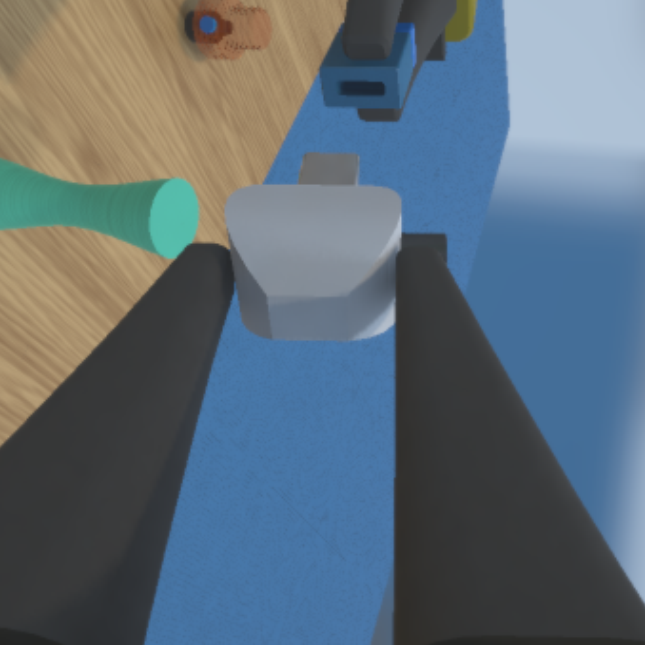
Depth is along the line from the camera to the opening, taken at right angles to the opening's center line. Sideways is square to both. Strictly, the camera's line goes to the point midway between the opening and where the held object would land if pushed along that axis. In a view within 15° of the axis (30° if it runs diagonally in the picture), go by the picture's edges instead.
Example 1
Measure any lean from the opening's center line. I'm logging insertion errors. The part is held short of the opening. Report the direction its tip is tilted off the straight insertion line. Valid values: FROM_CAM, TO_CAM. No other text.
FROM_CAM

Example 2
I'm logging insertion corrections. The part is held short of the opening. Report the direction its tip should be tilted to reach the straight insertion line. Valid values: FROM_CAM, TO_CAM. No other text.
TO_CAM

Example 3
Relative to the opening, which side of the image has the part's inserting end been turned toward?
Left

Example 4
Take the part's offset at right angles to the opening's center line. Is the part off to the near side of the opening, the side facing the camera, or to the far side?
near

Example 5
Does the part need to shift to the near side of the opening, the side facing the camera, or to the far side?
far

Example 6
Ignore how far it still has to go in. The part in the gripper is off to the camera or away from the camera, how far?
To the camera, 4.4 mm.

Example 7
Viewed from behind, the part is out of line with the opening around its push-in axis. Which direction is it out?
Clockwise

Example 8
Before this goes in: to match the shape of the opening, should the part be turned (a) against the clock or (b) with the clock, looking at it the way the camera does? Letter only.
a

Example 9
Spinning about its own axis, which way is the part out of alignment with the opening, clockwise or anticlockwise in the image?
It's out clockwise.
